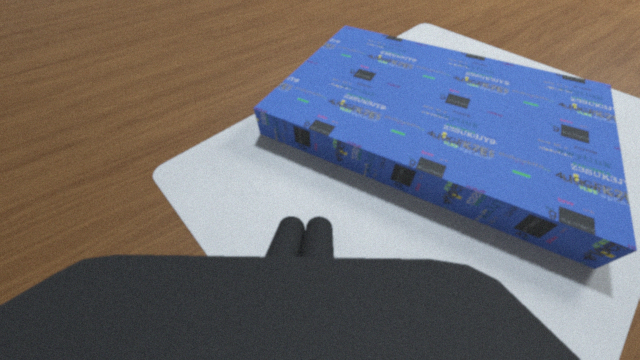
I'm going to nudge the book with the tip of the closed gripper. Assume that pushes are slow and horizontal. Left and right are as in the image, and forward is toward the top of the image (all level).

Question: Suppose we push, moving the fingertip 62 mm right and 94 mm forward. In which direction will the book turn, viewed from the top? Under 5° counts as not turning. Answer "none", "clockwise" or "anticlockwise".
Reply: clockwise
